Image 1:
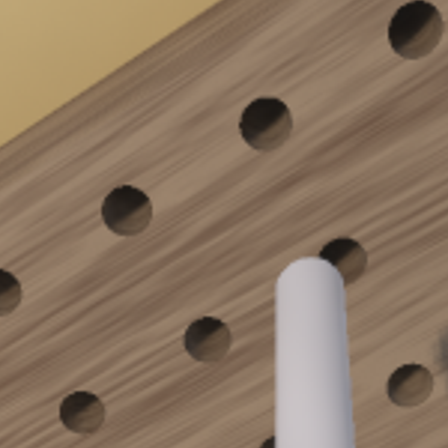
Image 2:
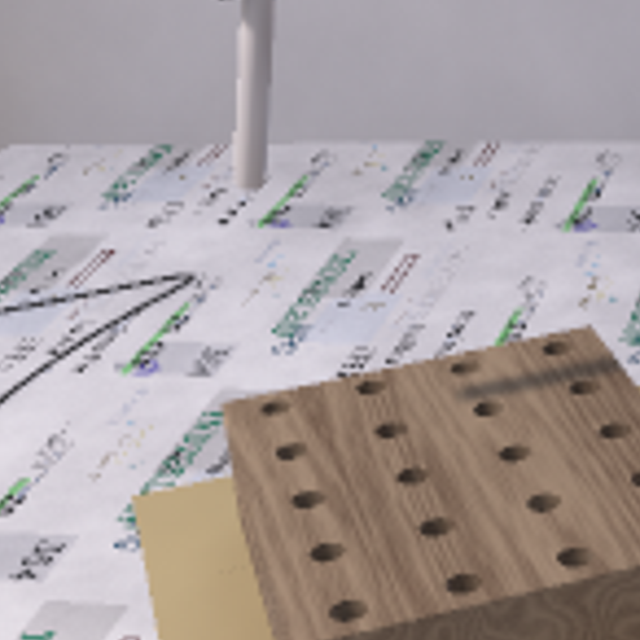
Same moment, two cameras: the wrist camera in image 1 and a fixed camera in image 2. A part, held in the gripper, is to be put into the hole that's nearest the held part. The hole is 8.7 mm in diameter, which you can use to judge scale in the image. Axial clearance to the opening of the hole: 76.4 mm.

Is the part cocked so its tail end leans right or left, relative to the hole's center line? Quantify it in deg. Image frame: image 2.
10 deg right
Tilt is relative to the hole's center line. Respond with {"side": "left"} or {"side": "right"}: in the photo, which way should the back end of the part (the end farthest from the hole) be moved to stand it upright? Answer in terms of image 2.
{"side": "left"}
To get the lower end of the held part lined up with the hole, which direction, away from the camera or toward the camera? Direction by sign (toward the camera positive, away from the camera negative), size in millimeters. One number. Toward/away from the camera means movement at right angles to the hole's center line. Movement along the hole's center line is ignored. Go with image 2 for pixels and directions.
0.7
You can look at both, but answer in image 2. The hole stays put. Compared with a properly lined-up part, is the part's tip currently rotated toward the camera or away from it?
The tip is rotated 8° away from the camera.
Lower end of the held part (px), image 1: (309,284)
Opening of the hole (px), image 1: (265,124)
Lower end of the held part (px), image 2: (249,183)
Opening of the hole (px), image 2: (291,451)
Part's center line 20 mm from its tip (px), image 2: (252,112)
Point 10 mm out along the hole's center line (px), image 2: (286,418)
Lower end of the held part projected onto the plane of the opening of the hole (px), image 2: (291,450)
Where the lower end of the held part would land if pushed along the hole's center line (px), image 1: (269,122)
